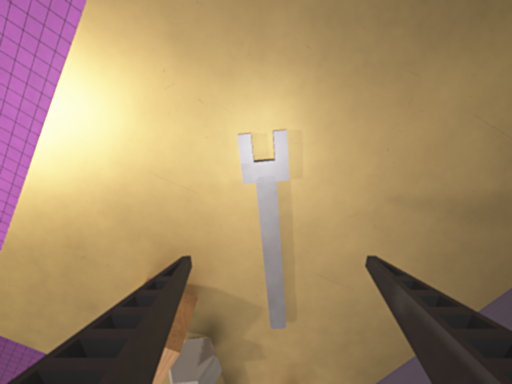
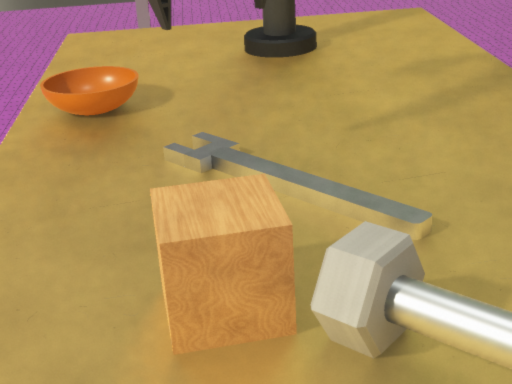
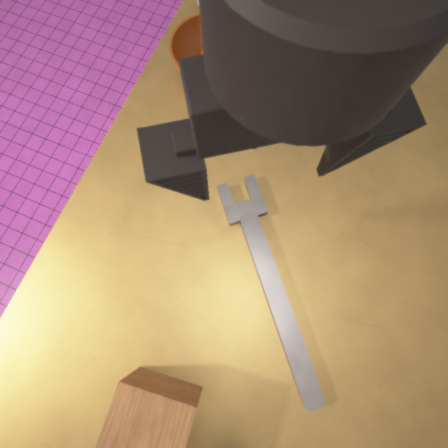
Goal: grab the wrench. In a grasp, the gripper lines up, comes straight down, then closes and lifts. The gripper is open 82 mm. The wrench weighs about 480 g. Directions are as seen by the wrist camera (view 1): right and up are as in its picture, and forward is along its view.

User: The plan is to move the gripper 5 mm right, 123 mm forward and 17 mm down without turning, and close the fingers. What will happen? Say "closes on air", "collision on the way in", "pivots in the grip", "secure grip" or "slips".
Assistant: secure grip
